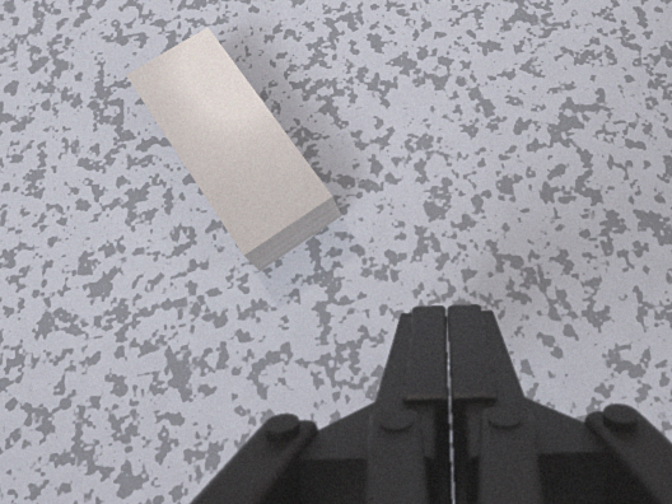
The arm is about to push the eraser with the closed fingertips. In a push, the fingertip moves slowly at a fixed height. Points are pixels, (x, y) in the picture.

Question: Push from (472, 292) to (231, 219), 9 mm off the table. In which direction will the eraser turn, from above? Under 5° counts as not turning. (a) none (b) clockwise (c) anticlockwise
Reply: b
